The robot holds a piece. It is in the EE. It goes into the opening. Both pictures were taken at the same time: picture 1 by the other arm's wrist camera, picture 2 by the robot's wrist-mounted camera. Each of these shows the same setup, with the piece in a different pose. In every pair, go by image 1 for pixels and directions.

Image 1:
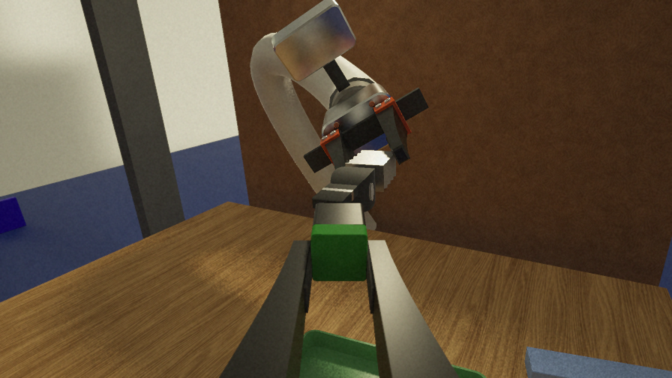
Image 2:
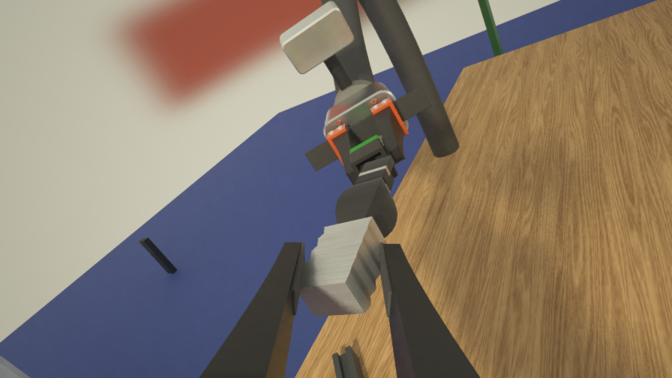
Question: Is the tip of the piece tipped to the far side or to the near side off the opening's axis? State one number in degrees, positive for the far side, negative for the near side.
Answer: -1

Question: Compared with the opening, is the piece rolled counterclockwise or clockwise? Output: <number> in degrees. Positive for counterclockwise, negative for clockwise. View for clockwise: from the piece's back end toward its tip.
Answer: -4
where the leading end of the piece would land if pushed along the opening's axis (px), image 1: (327, 223)
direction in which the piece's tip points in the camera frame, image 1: [-0.39, 0.34, -0.86]

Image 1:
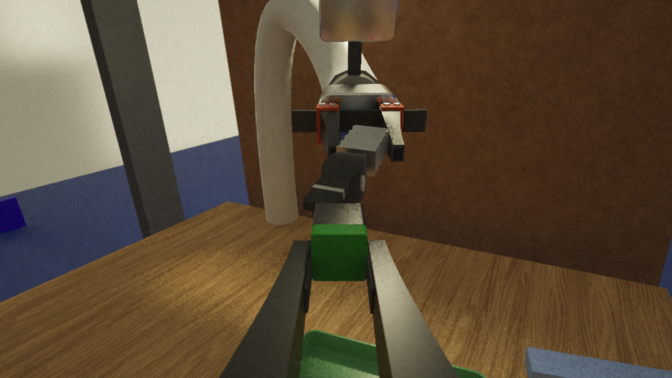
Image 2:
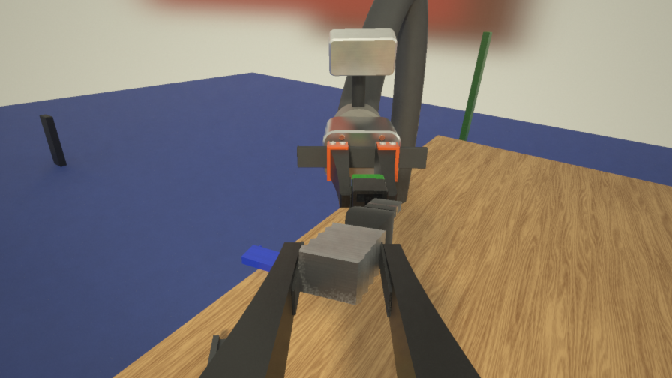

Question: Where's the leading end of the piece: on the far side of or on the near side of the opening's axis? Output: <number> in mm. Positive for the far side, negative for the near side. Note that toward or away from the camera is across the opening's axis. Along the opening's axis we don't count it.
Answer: 1

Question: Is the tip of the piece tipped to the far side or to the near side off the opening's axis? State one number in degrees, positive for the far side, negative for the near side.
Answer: 12

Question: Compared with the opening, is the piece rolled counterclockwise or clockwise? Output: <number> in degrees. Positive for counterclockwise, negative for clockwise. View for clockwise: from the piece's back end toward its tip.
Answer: 0
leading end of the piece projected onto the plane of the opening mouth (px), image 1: (317, 224)
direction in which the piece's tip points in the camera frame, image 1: [-0.36, 0.52, -0.78]
